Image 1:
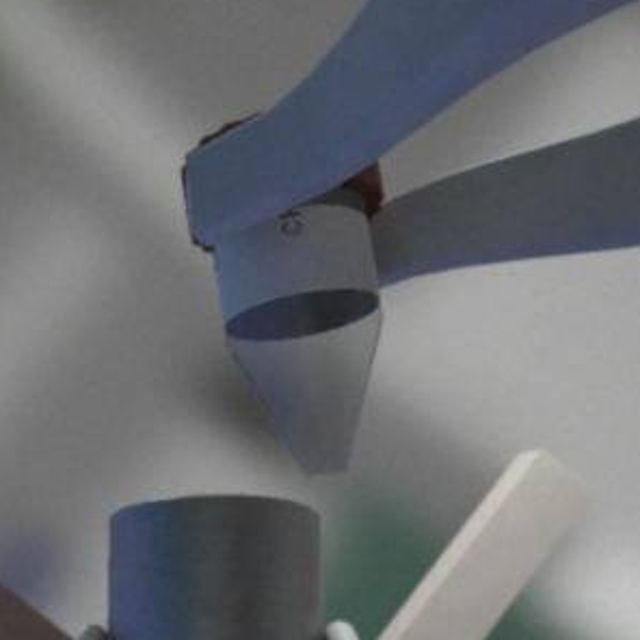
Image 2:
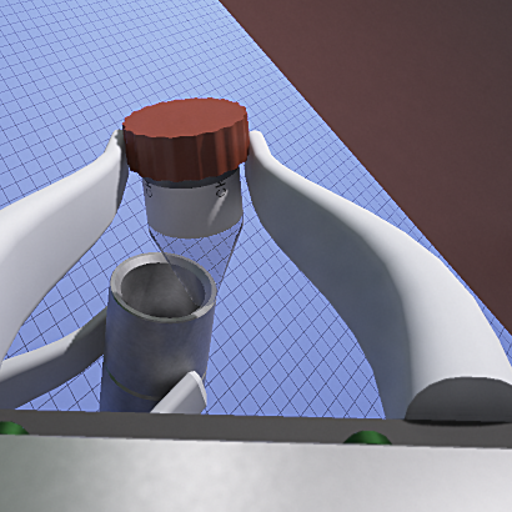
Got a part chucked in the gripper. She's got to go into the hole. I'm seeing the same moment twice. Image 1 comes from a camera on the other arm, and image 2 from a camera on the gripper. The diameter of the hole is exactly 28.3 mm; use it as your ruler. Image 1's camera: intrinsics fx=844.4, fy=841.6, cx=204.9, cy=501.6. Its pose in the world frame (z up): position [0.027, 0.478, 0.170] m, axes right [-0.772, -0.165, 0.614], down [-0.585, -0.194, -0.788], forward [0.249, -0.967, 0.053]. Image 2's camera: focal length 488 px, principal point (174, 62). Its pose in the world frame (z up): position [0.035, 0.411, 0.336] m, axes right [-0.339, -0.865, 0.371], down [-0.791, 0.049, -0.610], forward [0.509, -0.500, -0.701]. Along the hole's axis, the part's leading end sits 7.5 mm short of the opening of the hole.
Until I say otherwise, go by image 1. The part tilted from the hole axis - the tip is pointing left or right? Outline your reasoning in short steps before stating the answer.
Tip at (327, 474)
30 mm back along its center line: (299, 307)
If it were straight, that would be at (320, 315)
The difference has a component of 21.3 px left
At about 5.63 px/mm, that's 21.3 / 5.63 = 3.8 mm
Its rear end leans asin(3.8 / 30) = 7° that way, so its tip points right
Answer: Right
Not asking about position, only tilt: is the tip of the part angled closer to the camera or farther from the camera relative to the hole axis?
Farther
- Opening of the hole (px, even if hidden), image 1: (214, 518)
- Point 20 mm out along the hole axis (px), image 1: (213, 409)
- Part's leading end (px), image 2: (204, 298)
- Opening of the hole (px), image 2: (163, 283)
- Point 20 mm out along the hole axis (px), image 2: (169, 228)
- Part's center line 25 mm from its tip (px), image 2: (195, 222)
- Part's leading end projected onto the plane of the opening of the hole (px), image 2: (201, 320)
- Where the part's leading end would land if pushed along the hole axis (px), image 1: (328, 516)
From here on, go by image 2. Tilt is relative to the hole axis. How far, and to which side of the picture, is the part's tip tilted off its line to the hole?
12° to the right
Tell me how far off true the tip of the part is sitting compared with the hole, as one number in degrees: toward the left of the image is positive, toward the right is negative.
-12°
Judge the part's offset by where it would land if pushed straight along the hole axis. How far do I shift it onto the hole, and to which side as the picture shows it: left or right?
13.2 mm to the left
